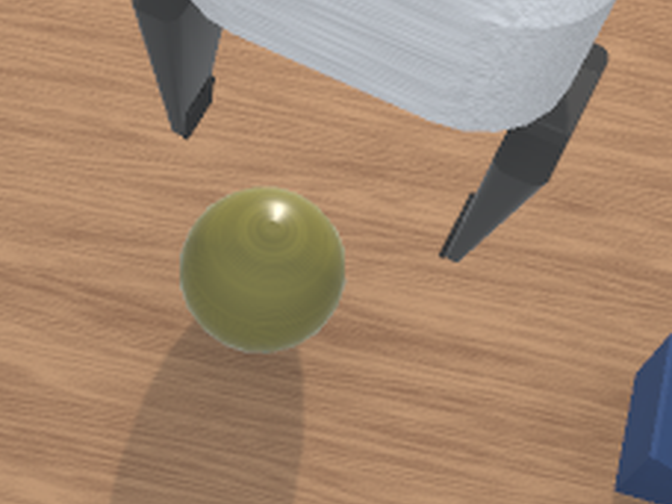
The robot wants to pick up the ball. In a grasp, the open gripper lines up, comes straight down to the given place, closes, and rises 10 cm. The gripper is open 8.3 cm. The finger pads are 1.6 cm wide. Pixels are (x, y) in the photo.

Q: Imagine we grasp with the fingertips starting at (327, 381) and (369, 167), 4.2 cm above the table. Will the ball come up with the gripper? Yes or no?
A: No
